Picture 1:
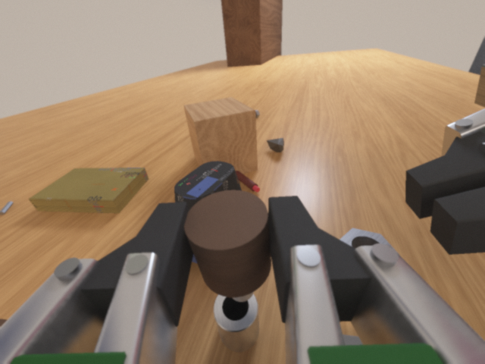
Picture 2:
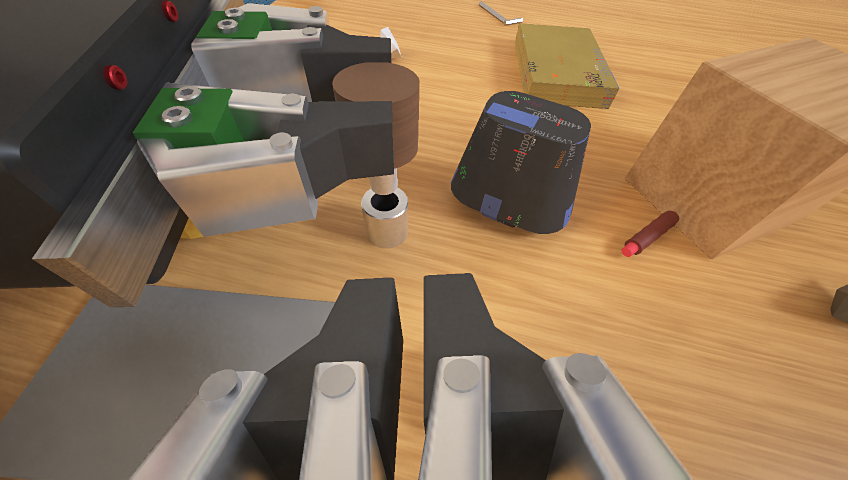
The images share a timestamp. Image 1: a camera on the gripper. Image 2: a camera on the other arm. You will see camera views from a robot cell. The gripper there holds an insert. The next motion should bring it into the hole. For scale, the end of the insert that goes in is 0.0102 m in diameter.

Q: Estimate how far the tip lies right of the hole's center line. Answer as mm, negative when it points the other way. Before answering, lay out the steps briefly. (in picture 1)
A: Tip at x=241, y=289, hole at x=235, y=305
Gap along the axis ≈ 12.0 mm
Pushed straight in, it lands at x=243, y=304
Its miss has a component of 8.6 px right
Scale that way ≈ 2.33 px/mm
Offset = 8.6 / 2.33 = 3.7 mm
So: 3.7
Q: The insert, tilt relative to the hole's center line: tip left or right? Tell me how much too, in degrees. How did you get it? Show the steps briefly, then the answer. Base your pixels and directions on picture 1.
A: Tip at x=241, y=289
30 mm back along its center line: x=230, y=238
If it were straight, that would be at x=235, y=238
The difference has a component of 4.4 px left
At about 3.09 px/mm, that's 4.4 / 3.09 = 1.4 mm
Its rear end leans asin(1.4 / 30) = 3° that way, so its tip points right
So: right, 3°
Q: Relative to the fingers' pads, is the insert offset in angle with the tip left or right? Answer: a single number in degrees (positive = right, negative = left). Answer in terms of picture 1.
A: 4
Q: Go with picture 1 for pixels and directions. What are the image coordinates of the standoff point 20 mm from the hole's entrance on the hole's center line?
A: x=230, y=278
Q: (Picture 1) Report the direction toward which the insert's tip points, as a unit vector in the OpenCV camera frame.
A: [0.13, 0.83, 0.54]
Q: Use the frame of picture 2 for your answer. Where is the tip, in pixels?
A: x=383, y=186
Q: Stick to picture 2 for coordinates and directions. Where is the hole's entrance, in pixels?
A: x=384, y=200
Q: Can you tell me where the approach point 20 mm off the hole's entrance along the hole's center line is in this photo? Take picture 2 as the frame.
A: x=381, y=163
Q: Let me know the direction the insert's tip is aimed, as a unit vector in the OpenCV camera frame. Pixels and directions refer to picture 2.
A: [-0.04, 0.63, 0.77]
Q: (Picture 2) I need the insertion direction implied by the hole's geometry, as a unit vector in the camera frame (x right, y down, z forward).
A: [-0.04, 0.60, 0.80]
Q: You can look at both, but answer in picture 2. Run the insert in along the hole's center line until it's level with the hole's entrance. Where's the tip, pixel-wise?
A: x=385, y=207
